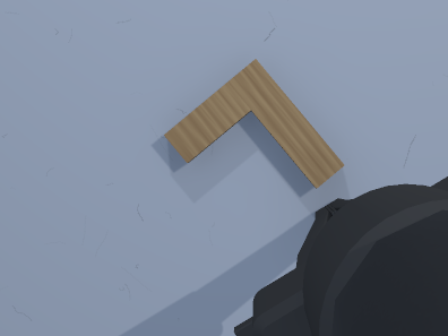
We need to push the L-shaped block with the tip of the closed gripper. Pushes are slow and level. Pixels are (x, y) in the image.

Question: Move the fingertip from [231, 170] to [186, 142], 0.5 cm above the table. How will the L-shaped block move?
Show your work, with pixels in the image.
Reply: In the image, it goes mostly left.
The center of mass is at [256, 123].
The push's line passes below the center of mass.
Pushing left, below the center of mass, turns it clockwise.
Answer: It slides, and turns clockwise by about 15° (seen from above).
